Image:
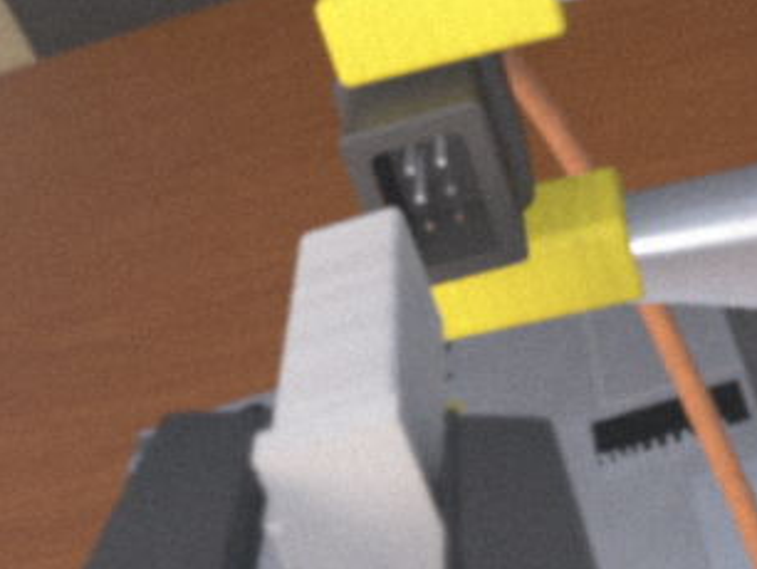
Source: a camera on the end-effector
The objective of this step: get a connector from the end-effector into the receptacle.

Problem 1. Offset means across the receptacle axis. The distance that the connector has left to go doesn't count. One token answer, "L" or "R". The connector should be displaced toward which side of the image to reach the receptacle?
R
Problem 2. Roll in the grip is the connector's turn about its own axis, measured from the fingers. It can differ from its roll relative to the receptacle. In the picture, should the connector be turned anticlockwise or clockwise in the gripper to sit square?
clockwise
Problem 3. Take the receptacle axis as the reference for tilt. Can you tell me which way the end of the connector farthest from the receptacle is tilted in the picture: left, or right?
Right
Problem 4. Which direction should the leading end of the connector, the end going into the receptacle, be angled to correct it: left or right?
right
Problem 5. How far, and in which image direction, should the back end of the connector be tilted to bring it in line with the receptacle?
2° to the left
